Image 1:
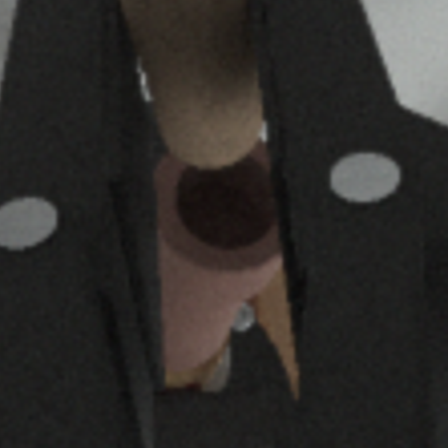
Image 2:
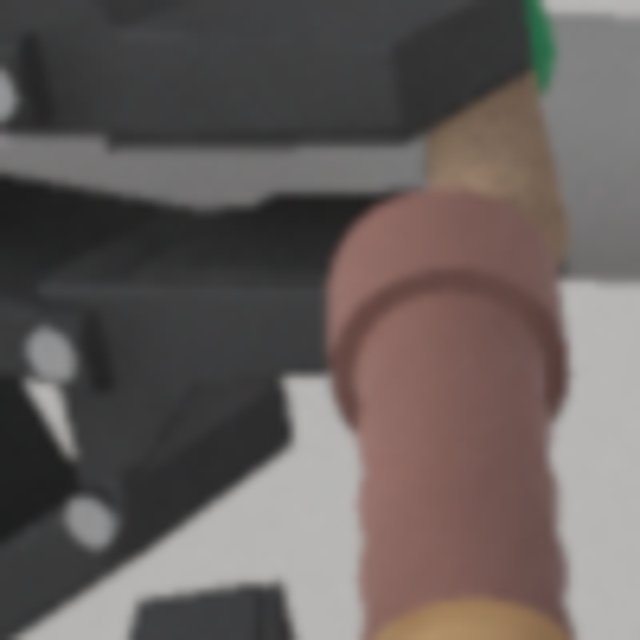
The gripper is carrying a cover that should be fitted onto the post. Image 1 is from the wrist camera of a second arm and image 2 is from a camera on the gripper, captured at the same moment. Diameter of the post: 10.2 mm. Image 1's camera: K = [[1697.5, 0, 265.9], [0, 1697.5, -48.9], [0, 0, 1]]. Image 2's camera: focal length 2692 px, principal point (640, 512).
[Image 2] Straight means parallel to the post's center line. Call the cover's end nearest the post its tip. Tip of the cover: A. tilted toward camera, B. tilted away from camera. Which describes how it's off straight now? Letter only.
A
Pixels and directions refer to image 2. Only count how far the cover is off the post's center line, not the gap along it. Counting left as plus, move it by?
-4.2 mm
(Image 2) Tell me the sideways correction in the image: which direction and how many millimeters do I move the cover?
Right, 4.2 mm
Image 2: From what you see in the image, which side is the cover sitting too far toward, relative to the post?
The left
